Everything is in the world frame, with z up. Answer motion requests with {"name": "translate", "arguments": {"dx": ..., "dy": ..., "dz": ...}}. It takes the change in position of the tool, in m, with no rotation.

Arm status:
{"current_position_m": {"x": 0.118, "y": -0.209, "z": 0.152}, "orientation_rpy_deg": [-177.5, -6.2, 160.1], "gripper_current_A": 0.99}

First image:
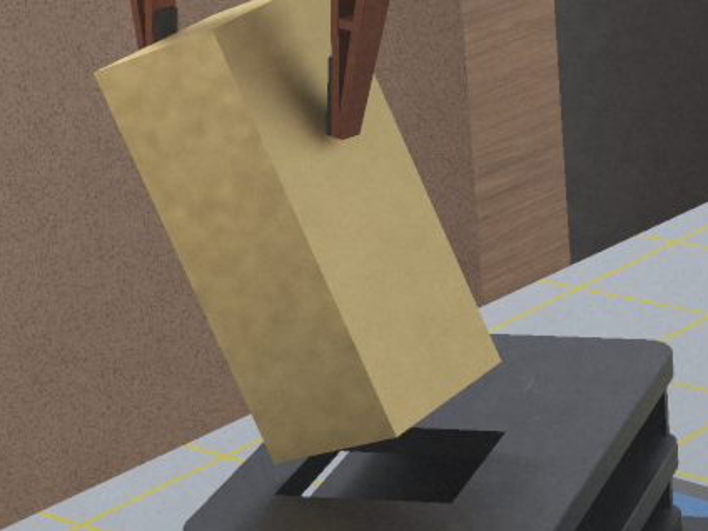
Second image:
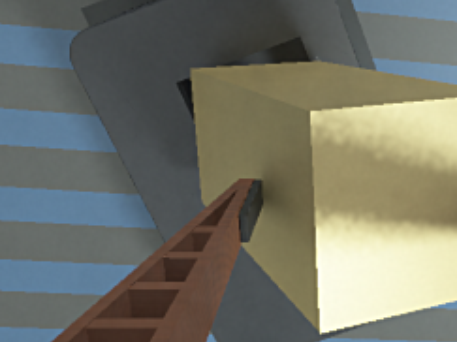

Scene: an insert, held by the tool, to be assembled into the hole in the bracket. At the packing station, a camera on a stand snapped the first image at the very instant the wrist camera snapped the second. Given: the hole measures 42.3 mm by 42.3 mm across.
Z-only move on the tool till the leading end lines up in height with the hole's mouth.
{"name": "translate", "arguments": {"dx": 0.000, "dy": 0.000, "dz": -0.013}}
